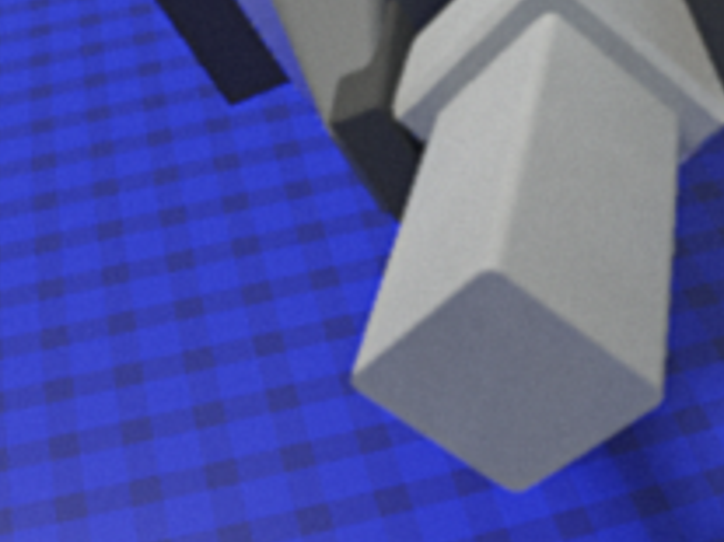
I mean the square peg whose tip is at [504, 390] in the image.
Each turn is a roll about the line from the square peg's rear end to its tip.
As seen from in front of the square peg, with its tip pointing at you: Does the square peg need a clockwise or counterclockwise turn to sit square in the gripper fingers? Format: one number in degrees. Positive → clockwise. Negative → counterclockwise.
24
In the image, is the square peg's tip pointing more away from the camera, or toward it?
Toward
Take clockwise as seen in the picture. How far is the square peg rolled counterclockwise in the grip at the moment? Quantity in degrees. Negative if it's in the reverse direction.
24
